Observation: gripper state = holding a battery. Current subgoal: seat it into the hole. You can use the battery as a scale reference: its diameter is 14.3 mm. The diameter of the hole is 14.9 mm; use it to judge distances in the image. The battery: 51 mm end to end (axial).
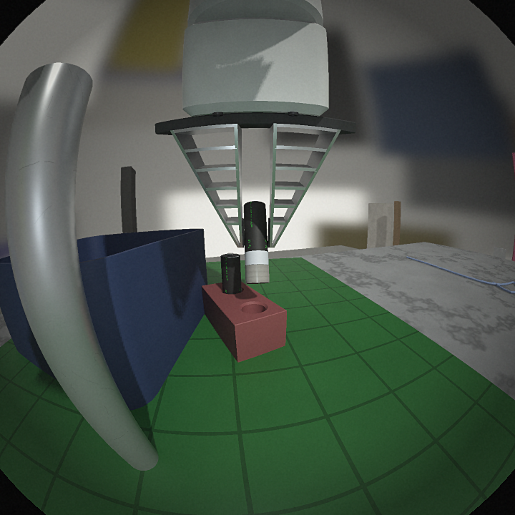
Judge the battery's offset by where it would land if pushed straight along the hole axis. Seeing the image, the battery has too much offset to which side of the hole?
The right
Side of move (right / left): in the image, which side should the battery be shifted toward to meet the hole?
Left
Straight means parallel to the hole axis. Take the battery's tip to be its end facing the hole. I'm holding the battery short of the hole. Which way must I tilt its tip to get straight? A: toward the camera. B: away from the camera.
B
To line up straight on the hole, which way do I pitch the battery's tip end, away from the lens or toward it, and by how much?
Away from the lens, 21°
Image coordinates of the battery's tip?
(257, 283)
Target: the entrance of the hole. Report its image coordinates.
(253, 307)
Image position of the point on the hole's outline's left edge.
(241, 307)
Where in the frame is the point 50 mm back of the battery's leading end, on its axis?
(254, 205)
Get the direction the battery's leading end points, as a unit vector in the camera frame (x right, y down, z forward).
[0.04, 0.99, -0.15]
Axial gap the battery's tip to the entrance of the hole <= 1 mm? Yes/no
no
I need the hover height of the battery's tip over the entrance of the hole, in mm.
14.7 mm
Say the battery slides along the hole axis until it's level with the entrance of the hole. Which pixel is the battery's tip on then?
(258, 305)
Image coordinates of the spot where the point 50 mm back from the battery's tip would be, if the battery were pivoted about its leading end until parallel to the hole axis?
(255, 197)
